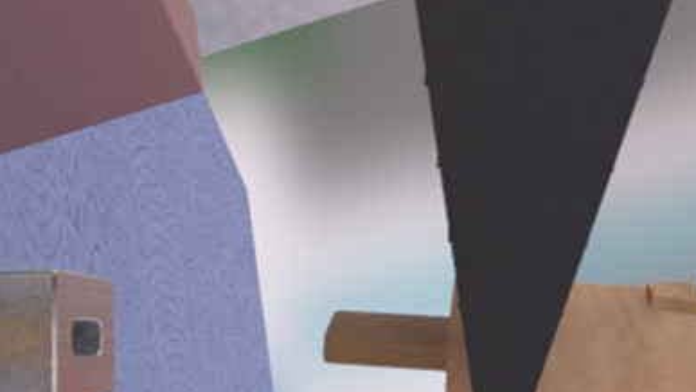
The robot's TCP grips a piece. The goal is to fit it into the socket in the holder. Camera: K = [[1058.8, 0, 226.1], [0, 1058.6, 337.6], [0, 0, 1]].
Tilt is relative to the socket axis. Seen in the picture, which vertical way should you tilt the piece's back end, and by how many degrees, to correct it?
Up, 3.6°

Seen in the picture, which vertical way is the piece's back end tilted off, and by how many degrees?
Down, 3.6°

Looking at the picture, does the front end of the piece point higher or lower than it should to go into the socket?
higher

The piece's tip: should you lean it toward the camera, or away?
toward
